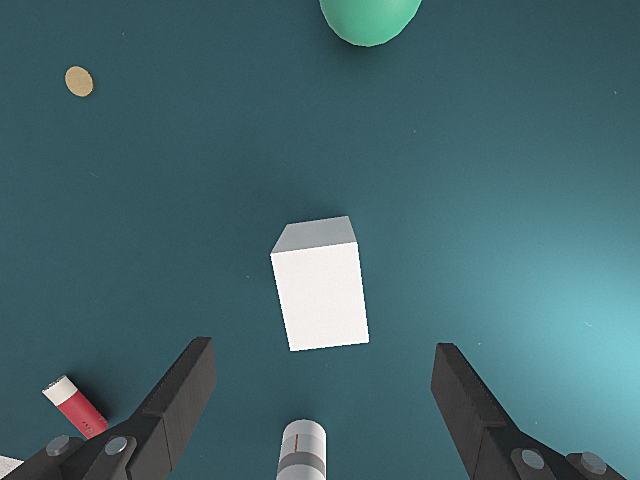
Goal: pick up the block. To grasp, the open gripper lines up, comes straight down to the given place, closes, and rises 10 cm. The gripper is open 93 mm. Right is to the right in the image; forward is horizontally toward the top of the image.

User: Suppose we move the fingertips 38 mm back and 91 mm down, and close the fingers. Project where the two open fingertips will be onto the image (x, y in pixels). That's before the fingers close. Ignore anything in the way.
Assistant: (264, 321) and (386, 324)

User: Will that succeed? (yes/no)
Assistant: no

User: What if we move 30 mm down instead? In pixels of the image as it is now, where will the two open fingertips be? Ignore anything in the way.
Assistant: (235, 322) and (413, 327)

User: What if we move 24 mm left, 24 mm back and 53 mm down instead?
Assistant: (211, 335) and (359, 339)
